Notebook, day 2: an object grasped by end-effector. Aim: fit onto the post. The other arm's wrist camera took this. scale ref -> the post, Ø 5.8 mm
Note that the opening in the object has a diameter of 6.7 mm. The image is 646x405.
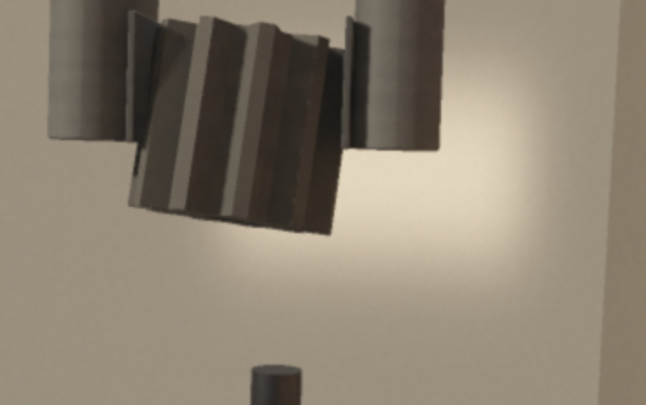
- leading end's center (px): [230, 220]
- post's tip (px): [276, 369]
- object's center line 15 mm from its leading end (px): [249, 92]
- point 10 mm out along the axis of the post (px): [279, 282]
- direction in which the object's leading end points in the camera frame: [-0.14, 0.99, -0.09]
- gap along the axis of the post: 16.8 mm
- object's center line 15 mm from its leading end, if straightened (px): [234, 89]
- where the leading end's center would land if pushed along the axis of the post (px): [226, 366]
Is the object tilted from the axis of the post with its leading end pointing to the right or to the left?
left
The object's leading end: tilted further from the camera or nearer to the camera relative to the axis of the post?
nearer
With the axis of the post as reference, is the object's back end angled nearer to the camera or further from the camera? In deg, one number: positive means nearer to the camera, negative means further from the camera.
-6
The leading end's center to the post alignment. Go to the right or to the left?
right
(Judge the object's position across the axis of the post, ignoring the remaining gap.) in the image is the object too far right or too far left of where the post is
too far left
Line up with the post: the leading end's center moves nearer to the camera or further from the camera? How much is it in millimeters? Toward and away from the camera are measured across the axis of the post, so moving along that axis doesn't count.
nearer, 1.1 mm
